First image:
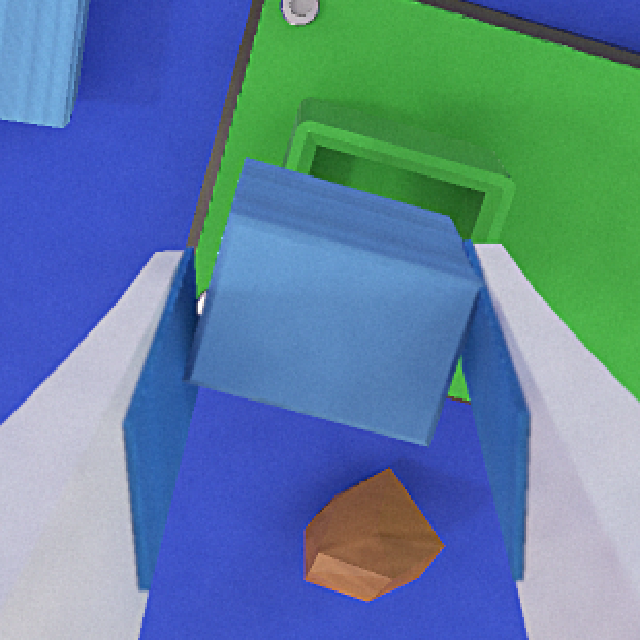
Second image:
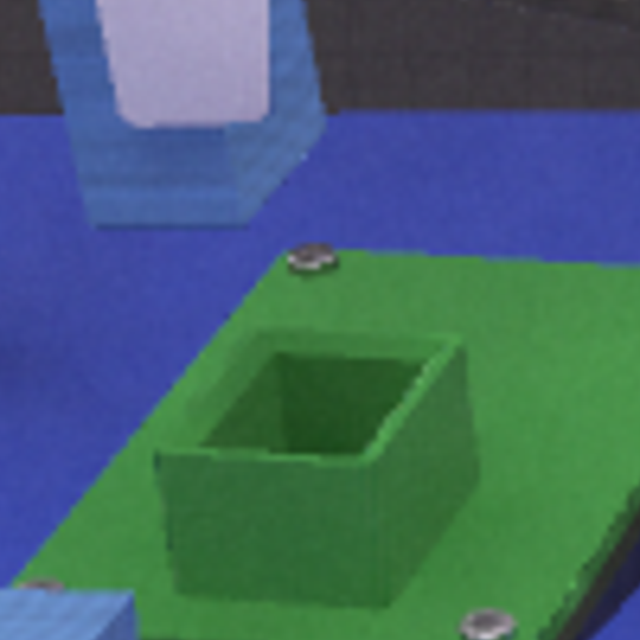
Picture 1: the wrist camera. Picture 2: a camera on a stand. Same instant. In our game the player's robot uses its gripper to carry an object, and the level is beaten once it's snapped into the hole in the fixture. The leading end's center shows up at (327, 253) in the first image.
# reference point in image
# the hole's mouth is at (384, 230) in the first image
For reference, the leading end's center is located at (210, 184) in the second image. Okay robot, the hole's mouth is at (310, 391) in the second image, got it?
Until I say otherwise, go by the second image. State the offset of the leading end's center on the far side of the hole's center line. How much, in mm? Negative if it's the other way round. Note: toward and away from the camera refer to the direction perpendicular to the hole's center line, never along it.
-7.9
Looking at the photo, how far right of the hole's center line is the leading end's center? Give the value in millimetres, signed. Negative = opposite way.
-7.5
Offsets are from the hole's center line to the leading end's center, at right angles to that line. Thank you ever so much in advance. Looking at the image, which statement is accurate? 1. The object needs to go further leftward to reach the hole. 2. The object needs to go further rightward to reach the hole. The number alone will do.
2
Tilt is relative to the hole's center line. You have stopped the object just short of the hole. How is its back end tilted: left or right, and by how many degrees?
Left, 3°
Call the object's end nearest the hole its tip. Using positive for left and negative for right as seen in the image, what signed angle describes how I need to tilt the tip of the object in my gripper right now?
3°
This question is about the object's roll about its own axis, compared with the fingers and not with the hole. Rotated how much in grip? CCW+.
-18°
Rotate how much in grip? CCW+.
+18°
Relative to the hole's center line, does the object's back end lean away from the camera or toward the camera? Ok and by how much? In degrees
Away, 1°
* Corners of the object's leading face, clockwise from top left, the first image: (250, 164), (440, 219), (400, 338), (214, 287)
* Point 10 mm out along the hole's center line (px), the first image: (388, 252)
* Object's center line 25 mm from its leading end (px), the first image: (332, 322)
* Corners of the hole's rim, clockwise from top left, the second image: (271, 336), (427, 345), (349, 449), (189, 439)
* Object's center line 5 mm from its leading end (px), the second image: (201, 140)
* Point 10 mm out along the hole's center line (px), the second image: (298, 309)
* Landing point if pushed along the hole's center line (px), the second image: (246, 430)
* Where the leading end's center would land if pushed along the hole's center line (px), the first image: (326, 188)
